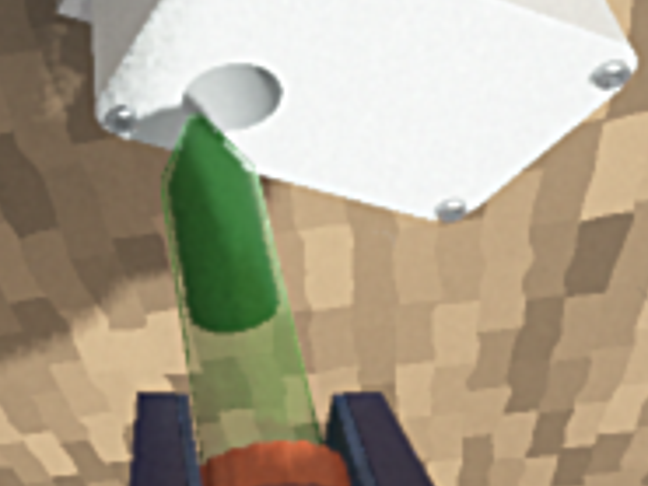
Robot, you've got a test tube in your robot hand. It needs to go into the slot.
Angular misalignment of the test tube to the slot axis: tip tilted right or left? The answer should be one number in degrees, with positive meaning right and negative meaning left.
-3
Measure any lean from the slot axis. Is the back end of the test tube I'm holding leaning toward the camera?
Yes.
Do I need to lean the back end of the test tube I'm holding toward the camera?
No.
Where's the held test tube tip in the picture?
(196, 120)
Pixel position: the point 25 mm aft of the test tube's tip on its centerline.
(218, 232)
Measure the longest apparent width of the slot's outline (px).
103
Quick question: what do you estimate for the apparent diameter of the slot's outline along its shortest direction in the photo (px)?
68
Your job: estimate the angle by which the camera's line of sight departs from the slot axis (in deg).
48
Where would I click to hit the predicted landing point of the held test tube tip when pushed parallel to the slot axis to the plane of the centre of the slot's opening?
(193, 97)
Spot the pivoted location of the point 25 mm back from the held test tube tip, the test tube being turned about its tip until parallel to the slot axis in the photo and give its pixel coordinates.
(212, 239)
